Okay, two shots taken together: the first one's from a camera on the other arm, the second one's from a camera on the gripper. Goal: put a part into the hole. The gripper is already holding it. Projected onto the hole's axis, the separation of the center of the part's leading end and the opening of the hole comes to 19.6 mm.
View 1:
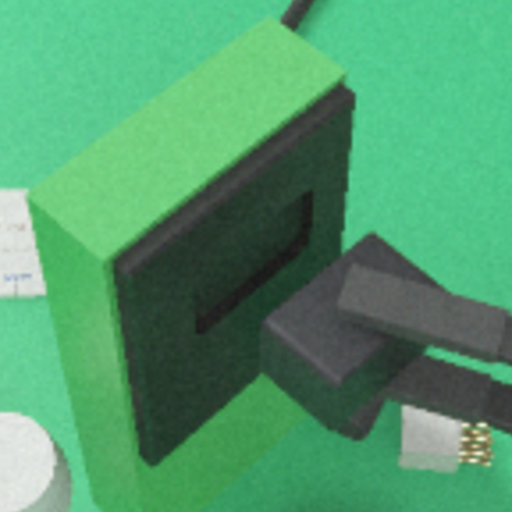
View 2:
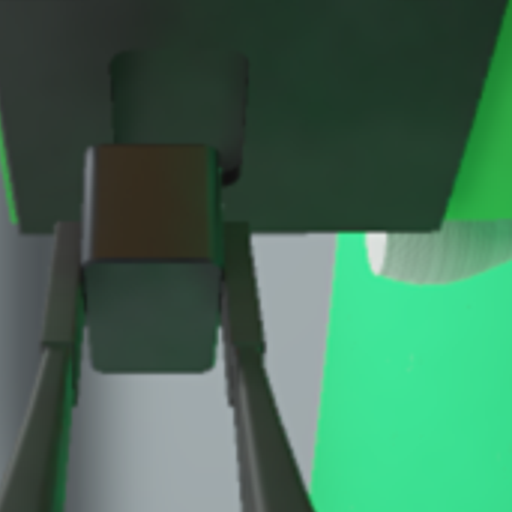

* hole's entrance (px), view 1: [254, 262]
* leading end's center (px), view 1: [315, 300]
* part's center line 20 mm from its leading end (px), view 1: [379, 353]
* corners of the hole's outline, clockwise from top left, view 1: [192, 283], [314, 184], [311, 244], [196, 340]
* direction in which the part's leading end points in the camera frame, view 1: [-0.71, -0.62, 0.34]
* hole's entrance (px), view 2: [178, 123]
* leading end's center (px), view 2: [152, 208]
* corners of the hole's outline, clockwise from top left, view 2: [108, 49], [250, 49], [240, 187], [116, 187]
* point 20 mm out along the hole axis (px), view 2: [180, 210]
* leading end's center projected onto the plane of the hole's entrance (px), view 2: [152, 123]
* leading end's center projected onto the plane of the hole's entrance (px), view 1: [255, 251]
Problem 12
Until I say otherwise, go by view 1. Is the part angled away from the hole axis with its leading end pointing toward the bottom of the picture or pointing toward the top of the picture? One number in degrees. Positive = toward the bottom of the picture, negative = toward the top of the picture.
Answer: 0
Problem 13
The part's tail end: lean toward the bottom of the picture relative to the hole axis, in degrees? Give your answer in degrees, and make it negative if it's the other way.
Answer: 0
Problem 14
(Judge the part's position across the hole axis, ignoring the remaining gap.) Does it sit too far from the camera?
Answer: No.
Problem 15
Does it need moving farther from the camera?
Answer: Yes.
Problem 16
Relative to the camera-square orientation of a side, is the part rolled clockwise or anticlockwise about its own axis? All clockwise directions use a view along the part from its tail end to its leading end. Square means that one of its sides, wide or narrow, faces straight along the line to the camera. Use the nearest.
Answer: clockwise
